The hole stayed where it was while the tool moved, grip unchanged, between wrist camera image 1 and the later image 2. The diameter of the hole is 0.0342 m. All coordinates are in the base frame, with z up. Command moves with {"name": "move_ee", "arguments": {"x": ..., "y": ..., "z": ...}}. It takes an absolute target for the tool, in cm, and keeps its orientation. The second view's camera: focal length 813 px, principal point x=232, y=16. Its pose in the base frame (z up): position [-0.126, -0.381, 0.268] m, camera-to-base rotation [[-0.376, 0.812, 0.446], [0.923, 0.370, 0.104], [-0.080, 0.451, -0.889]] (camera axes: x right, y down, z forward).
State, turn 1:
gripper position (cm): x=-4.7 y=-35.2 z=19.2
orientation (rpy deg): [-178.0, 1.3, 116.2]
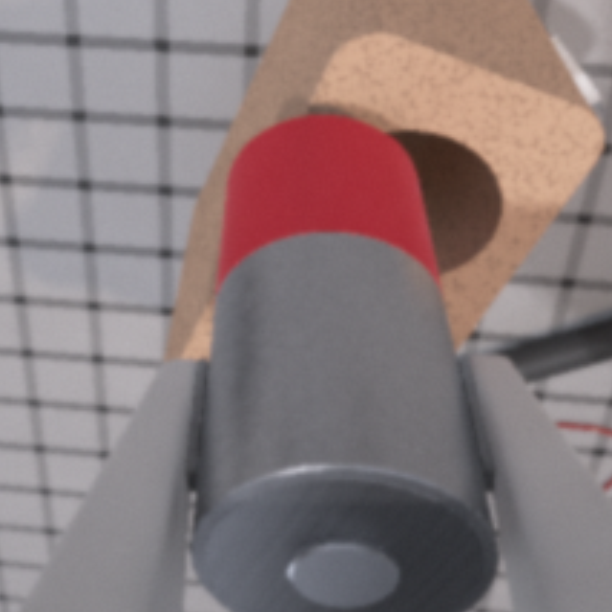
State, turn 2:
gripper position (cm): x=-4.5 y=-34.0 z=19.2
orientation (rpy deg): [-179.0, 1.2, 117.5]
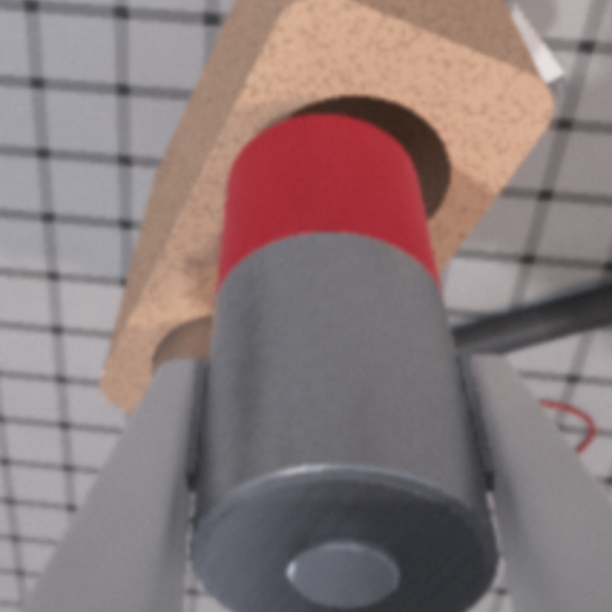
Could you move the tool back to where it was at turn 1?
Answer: {"name": "move_ee", "arguments": {"x": -4.7, "y": -35.2, "z": 19.2}}
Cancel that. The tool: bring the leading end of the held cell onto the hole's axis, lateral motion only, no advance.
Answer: {"name": "move_ee", "arguments": {"x": -4.7, "y": -33.5, "z": 19.2}}
